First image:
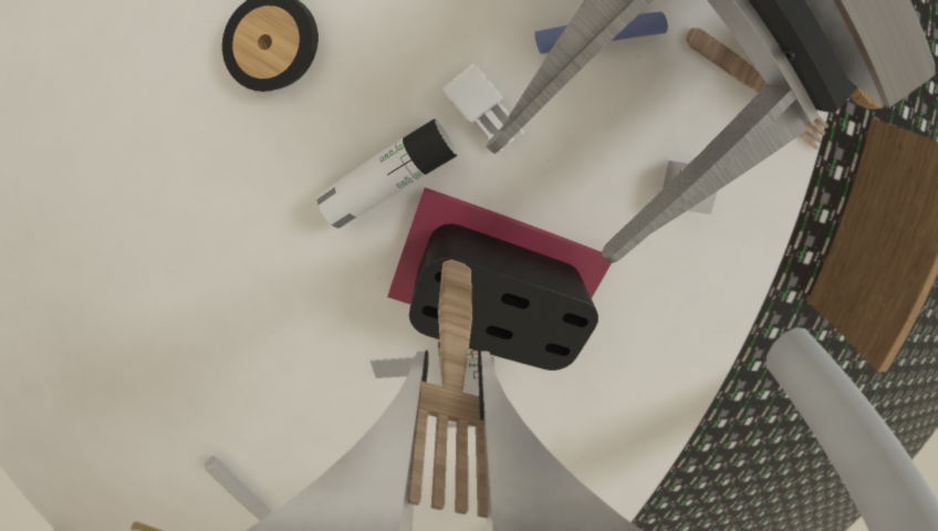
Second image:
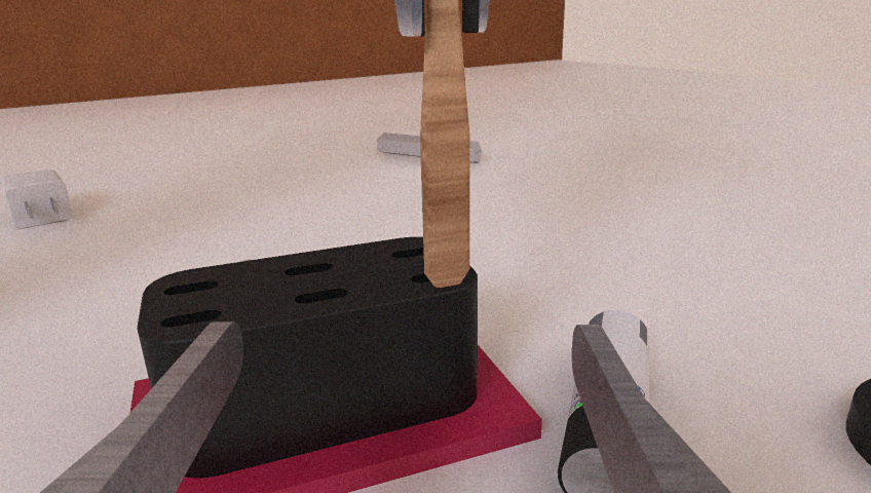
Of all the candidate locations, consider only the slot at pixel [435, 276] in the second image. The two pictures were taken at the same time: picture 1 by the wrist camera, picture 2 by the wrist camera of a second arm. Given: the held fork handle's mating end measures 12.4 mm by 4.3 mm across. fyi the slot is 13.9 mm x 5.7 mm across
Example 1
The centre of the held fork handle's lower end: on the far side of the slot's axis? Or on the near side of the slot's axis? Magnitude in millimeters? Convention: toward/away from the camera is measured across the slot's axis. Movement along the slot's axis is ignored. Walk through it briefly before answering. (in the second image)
The second image: leading end at (447, 284), slot at (435, 276)
The first image: leading end at (457, 264), slot at (449, 280)
Let g be the gap along the axis, d the offset away from the second image's camera, and s the offset to the right in the second image
s ≈ 3.3 mm
In the second image it looks -2.2 mm out along the axis: 0.91 g + 0.41 d = -2.2
In the first image it looks 2.6 mm across the axis (right is positive): -0.6 d - 0.8 s = 2.6
Solving: g = 1.5 mm, d = -8.7 mm
=> near side, 8.7 mm
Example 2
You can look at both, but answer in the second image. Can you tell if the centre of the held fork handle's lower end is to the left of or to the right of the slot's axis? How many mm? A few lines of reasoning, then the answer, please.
Leading end at (447, 284), slot at (435, 276)
Gap along the axis ≈ 1.6 mm
Pushed straight in, it lands at (447, 289)
Its miss has a component of 12.1 px right
Scale that way ≈ 3.71 px/mm
Offset = 12.1 / 3.71 = 3.3 mm
=> right, 3.3 mm
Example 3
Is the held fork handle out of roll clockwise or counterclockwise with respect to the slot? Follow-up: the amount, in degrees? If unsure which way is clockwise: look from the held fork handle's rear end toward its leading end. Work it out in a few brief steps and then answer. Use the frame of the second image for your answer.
Across its leading end, its midline runs from (434, 286) to (460, 281)
Matched to the slot, that would run from (434, 286) to (460, 281)
So it's rolled about 0°
=> 0 degrees
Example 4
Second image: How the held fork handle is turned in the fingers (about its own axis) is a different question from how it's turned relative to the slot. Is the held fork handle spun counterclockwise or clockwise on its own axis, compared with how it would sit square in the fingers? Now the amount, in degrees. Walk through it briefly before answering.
Across its leading end, its midline runs from (434, 286) to (460, 281)
Square in the fingers, that would run from (436, 288) to (458, 279)
So it's rolled about 20° clockwise
=> clockwise, 20 degrees
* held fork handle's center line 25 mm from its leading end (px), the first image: (456, 294)
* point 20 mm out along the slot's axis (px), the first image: (448, 304)
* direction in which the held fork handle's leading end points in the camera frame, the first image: [-0.01, -0.46, 0.89]
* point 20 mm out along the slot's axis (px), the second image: (433, 207)
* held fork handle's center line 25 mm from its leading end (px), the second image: (446, 192)
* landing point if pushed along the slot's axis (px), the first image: (457, 262)
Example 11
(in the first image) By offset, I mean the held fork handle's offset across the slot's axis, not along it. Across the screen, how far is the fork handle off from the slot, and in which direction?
2.8 mm to the right
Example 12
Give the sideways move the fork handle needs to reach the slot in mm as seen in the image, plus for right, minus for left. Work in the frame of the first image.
-2.8 mm
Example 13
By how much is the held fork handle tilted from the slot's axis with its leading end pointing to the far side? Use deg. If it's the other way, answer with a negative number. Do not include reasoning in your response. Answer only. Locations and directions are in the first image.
0
